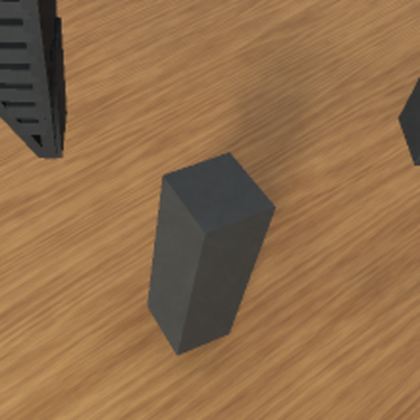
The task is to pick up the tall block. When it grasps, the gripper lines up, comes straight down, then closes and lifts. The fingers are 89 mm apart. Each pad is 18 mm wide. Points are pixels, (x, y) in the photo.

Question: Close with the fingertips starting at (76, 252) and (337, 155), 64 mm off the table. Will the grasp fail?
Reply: No.
